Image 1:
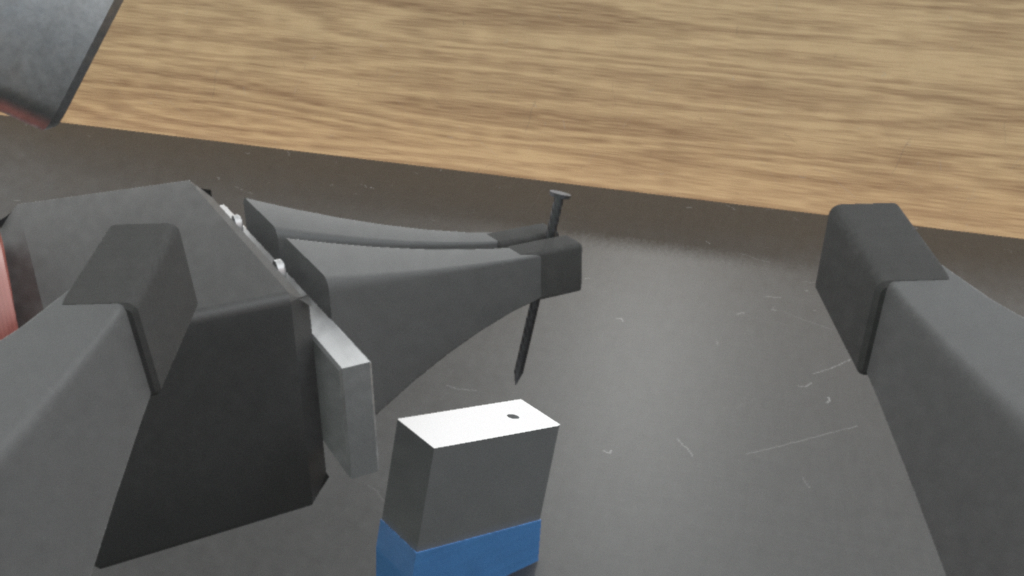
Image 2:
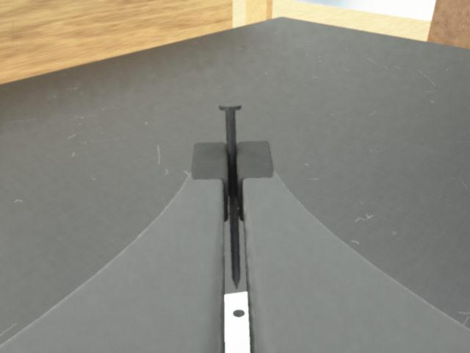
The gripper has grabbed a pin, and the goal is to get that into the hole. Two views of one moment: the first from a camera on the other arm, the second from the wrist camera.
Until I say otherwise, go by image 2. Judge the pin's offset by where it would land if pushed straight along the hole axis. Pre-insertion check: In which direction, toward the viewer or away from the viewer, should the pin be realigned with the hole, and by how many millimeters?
Away from the viewer, 1 mm
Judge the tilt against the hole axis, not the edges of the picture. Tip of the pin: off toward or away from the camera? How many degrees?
Toward, 3°
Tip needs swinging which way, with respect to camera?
Away from the camera.
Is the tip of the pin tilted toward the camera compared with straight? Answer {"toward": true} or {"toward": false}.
{"toward": true}
